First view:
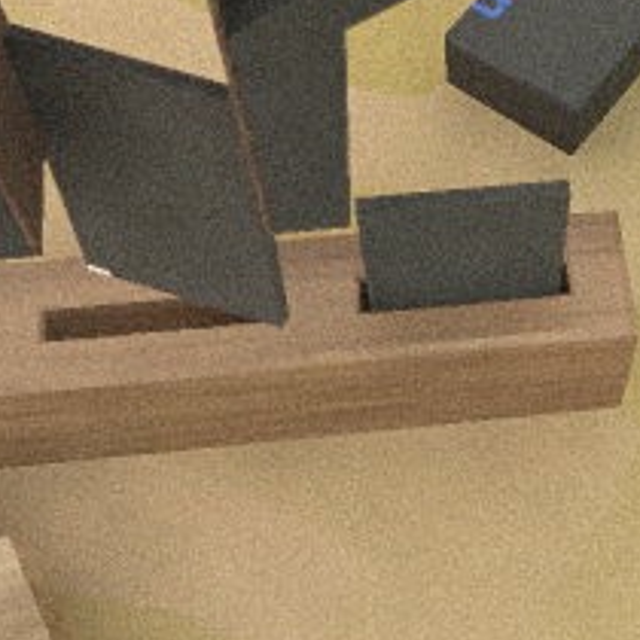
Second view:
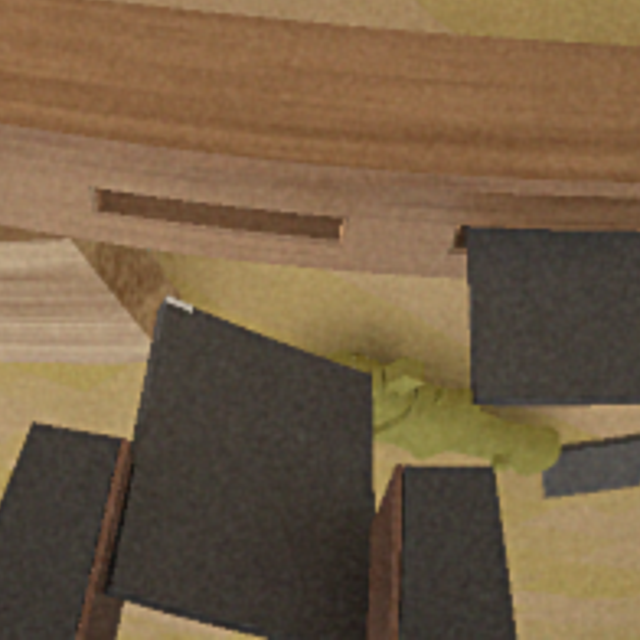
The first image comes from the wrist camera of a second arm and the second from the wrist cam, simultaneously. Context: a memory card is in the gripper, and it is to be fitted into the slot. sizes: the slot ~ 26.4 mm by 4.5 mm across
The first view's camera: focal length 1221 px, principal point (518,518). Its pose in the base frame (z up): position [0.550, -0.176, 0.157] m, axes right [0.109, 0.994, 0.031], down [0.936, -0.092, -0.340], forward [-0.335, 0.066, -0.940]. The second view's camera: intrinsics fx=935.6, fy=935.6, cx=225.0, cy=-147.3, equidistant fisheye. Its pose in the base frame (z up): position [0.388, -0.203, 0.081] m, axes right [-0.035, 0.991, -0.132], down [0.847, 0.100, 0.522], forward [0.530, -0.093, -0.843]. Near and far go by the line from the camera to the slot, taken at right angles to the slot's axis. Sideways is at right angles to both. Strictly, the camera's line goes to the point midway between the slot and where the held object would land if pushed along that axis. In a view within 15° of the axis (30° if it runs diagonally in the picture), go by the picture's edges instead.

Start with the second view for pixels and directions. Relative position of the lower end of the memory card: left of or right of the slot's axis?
right
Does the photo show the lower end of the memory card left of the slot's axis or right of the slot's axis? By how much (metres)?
right, 0.0071 m
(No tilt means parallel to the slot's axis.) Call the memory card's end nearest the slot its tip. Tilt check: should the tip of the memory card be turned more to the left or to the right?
right
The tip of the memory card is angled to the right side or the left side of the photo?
It is angled to the left side.
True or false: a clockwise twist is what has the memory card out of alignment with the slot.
True
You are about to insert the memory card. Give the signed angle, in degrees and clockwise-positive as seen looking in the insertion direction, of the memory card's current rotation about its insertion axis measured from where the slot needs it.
+26°
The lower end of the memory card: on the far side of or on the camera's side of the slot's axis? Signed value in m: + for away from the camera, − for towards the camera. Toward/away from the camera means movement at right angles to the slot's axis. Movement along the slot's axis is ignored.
0.0044
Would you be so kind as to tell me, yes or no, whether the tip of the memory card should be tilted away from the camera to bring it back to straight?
No
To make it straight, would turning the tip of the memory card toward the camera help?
Yes
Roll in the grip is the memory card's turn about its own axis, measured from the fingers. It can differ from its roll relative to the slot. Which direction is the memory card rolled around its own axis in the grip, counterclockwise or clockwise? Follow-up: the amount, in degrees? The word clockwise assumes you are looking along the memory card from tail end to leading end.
clockwise, 27°
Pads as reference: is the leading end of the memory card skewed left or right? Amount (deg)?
left, 2°
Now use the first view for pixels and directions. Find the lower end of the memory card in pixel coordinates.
(188,292)
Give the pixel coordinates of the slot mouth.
(151,314)
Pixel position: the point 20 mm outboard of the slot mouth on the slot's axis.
(105,222)
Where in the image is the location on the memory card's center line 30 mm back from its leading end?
(126,79)
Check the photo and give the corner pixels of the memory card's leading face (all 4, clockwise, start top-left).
(97,257), (289,316), (282,329), (88,270)
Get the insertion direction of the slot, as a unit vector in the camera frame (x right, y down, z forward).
[-0.03, 0.34, 0.94]
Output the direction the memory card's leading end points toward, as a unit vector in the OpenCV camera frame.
[-0.04, 0.50, 0.87]
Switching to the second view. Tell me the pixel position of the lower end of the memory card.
(268,342)
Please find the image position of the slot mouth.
(217,219)
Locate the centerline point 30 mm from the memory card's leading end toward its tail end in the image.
(245,609)
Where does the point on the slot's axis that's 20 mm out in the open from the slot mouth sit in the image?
(187,385)
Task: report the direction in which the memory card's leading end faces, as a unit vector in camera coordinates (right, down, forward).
[0.09, -0.37, 0.92]
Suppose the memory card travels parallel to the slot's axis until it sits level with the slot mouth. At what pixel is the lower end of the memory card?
(279,250)
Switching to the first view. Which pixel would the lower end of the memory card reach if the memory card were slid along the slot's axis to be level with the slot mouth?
(209,342)
